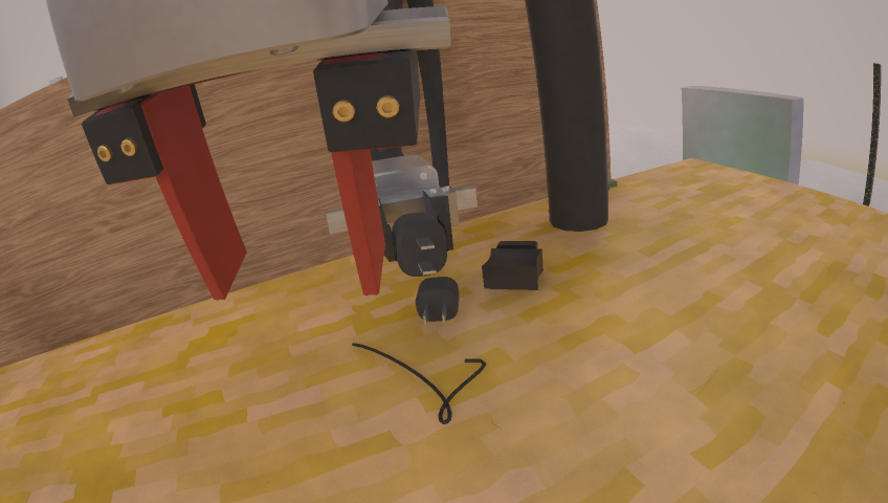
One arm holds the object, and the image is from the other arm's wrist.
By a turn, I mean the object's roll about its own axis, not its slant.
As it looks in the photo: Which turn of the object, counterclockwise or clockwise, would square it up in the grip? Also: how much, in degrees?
4° counterclockwise
